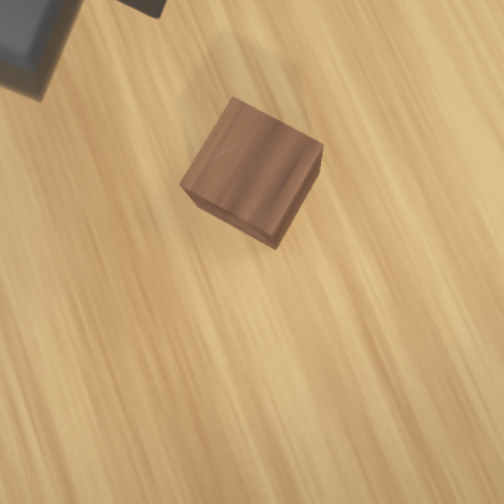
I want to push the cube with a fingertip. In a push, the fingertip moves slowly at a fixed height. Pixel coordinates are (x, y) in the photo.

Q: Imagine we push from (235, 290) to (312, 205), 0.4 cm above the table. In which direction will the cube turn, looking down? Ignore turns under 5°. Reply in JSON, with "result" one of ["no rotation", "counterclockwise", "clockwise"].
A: {"result": "counterclockwise"}
